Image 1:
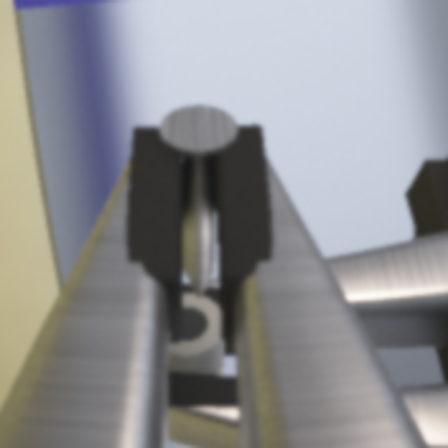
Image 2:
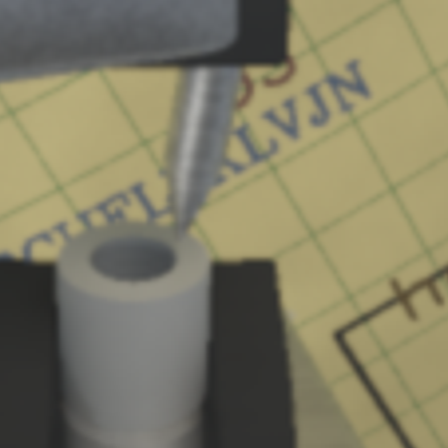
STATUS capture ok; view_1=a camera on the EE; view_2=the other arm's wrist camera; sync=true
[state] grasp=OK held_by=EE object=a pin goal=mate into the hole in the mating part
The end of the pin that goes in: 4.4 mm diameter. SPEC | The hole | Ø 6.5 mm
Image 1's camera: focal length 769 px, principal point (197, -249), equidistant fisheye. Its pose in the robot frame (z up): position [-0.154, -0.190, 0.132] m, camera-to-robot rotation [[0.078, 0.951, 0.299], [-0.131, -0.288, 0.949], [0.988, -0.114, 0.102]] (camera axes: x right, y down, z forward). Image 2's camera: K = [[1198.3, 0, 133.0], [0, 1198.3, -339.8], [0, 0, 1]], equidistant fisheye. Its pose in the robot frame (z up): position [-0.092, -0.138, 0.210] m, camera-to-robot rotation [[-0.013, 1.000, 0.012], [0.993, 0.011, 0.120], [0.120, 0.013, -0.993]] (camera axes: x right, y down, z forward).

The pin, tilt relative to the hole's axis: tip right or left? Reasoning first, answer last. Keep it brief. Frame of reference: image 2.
Tip at (179, 238)
10 mm back along its center line: (201, 118)
If it were straight, that would be at (181, 116)
The difference has a component of 20.4 px right
At about 14.65 px/mm, that's 20.4 / 14.65 = 1.4 mm
Its back end leans asin(1.4 / 10) = 8° that way, so its tip points left
Answer: Left

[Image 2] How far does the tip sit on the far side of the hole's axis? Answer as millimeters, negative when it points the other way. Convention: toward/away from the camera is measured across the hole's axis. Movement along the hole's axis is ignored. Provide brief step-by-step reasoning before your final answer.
Image 2: tip at (179, 238), hole at (133, 258)
Image 1: tip at (198, 296), hole at (186, 323)
Let g be the gap along the axis, d the offset away from image 2's camera, and s the offset to the right in image 2
s ≈ 3.3 mm
In image 2 it looks 1.5 mm out along the axis: 0.84 g + 0.55 d - 0.01 s = 1.5
In image 1 it looks 2.0 mm across the axis (right is positive): -1.0 d + 0.06 s = 2.0
Solving: g = 3.0 mm, d = -1.8 mm
Answer: -1.8
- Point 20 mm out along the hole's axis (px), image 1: (182, 253)
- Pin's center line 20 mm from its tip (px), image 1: (198, 205)
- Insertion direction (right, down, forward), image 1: [0.01, 0.95, 0.31]
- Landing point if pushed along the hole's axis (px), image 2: (178, 272)
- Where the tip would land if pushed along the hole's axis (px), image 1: (199, 305)
